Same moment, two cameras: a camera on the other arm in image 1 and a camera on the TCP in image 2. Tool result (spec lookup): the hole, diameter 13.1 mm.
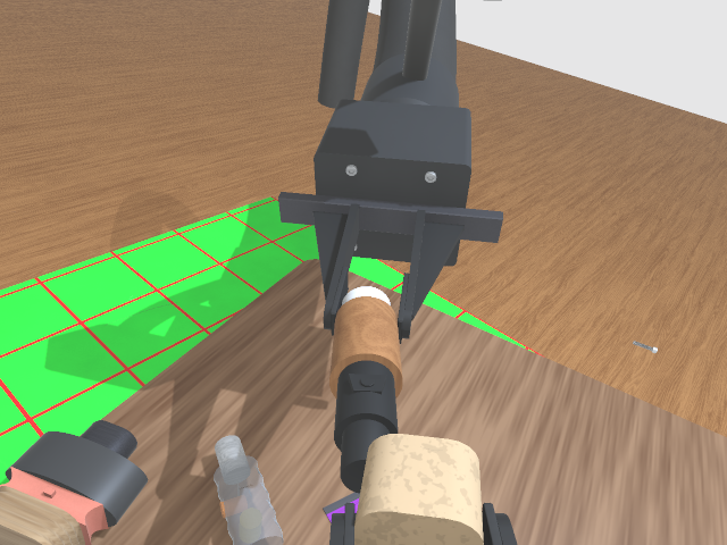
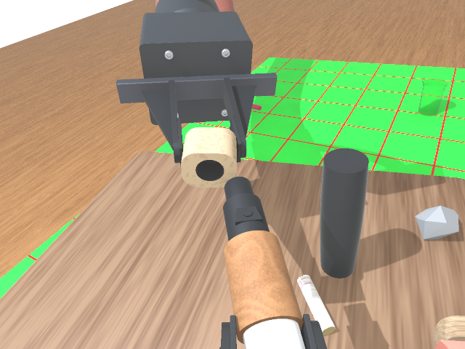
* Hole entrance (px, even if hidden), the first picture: [420, 468]
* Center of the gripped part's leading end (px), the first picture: [366, 477]
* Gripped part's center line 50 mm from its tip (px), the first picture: [366, 352]
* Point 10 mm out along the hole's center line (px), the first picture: [422, 435]
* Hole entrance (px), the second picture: [209, 170]
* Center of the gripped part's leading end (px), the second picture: [237, 185]
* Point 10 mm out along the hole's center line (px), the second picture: [208, 186]
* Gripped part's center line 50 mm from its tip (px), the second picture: [259, 283]
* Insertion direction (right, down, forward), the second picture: [-0.01, -0.67, 0.74]
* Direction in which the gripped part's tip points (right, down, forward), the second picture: [-0.15, -0.68, 0.72]
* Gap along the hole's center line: 0.002 m
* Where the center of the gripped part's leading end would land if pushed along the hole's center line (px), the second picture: [237, 183]
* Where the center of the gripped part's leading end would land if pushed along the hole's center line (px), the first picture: [365, 483]

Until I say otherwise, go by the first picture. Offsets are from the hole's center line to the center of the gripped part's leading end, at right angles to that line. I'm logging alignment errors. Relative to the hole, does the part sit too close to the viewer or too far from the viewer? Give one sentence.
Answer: It sits too far from the viewer.

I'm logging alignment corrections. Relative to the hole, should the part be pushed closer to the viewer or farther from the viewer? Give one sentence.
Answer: It should be pushed closer to the viewer.

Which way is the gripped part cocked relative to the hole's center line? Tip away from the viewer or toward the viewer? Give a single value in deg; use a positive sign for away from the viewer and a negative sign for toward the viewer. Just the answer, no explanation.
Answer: -1

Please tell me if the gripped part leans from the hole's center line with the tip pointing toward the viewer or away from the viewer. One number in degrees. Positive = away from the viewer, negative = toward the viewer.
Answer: -1

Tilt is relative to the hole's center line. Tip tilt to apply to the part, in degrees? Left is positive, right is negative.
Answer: +8°

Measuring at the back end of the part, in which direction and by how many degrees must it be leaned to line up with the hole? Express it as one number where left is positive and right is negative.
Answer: -8°
